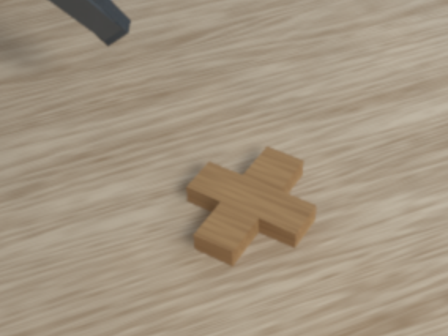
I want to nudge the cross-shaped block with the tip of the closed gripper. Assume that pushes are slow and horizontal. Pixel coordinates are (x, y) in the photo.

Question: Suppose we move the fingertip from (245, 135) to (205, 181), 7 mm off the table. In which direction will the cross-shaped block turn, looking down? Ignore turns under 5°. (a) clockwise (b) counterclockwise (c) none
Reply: b
